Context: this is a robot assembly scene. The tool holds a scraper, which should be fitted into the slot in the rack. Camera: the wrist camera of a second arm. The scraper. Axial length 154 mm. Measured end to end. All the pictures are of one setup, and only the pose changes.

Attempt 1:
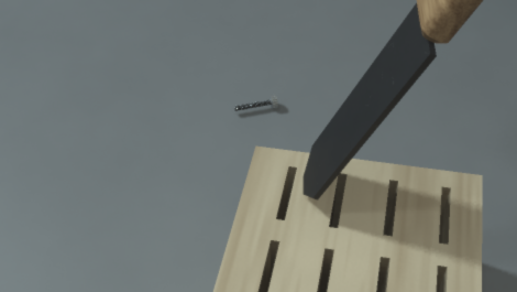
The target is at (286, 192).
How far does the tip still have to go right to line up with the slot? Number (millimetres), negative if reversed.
-6.4

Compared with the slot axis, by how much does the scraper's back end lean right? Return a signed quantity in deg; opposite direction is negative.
25

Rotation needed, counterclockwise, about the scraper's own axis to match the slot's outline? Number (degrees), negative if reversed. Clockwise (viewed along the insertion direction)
-9

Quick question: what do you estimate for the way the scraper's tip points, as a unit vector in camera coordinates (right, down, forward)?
[-0.39, 0.49, 0.78]

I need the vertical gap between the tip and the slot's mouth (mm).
1.8 mm

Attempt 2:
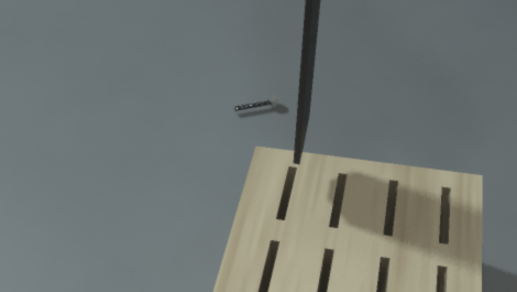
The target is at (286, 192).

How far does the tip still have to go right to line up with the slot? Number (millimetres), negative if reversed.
-4.3

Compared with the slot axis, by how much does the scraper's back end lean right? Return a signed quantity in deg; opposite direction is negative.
1

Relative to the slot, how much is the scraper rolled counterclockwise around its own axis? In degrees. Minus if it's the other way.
1

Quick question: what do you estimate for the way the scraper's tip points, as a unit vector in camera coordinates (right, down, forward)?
[0.01, 0.59, 0.81]

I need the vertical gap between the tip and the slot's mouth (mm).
11.8 mm

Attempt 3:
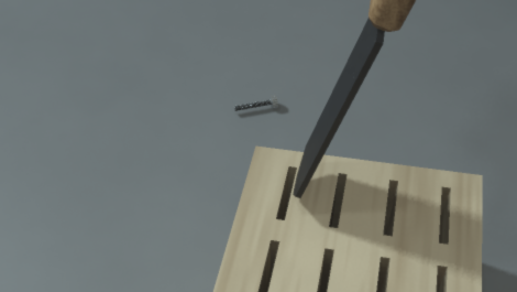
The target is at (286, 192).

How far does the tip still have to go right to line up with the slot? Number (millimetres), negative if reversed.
-3.3

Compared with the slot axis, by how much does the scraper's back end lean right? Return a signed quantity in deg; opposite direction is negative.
17

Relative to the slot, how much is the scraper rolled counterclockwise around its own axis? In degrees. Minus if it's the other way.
1

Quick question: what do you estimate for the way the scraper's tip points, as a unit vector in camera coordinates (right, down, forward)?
[-0.25, 0.51, 0.82]

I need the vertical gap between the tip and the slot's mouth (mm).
2.1 mm

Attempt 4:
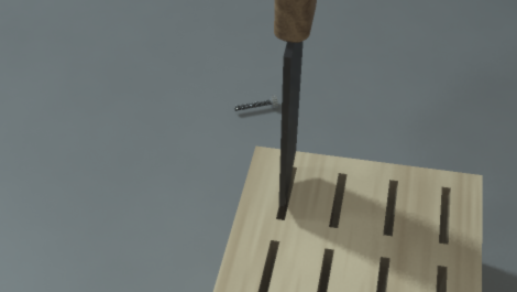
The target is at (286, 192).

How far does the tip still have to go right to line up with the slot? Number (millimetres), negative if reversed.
-0.1

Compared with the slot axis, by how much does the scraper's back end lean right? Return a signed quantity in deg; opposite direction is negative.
0

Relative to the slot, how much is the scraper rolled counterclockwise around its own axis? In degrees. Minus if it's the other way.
1

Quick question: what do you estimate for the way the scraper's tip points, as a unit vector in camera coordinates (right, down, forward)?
[0.03, 0.48, 0.87]

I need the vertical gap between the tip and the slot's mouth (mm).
0.6 mm

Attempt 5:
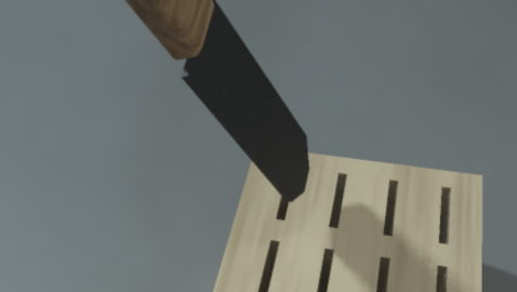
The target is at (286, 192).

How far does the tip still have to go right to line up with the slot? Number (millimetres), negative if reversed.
-6.6

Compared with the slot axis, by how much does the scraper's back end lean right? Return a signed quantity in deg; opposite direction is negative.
-24

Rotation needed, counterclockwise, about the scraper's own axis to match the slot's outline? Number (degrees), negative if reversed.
4

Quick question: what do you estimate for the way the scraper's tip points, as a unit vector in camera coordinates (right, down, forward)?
[0.46, 0.38, 0.81]

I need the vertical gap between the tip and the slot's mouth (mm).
12.1 mm

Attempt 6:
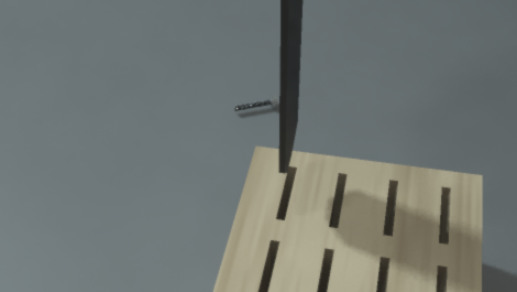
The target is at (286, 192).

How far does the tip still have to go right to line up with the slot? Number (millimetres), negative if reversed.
-0.1

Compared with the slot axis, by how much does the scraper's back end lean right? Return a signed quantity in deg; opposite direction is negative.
0

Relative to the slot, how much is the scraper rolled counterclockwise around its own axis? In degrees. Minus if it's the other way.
0

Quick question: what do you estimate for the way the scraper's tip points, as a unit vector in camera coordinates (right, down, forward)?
[0.04, 0.57, 0.82]

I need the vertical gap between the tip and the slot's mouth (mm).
15.4 mm

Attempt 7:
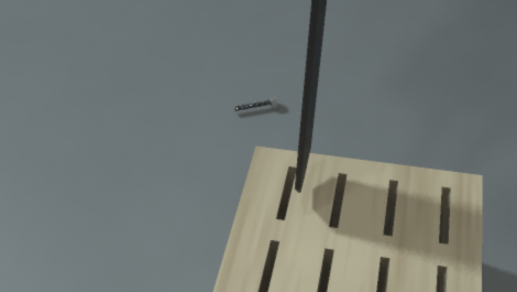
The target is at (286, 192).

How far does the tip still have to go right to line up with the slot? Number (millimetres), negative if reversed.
-5.2

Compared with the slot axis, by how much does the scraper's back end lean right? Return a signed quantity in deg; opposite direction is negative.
2

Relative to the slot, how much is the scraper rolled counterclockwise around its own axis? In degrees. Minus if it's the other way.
0

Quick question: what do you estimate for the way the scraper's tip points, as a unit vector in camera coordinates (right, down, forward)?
[-0.01, 0.69, 0.72]

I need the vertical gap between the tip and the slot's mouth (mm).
4.9 mm
